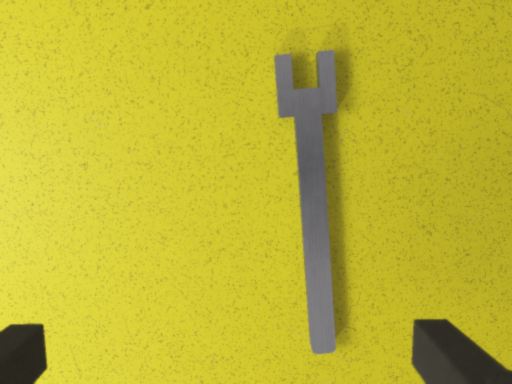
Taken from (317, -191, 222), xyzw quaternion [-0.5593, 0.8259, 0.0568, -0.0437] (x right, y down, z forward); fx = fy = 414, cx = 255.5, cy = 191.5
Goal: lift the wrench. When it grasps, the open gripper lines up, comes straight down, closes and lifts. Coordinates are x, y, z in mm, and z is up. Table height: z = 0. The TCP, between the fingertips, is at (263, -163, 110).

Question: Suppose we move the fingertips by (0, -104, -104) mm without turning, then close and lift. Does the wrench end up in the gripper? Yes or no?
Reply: No

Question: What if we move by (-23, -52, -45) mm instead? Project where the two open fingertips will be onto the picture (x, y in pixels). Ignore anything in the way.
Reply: (245, 292) and (510, 289)
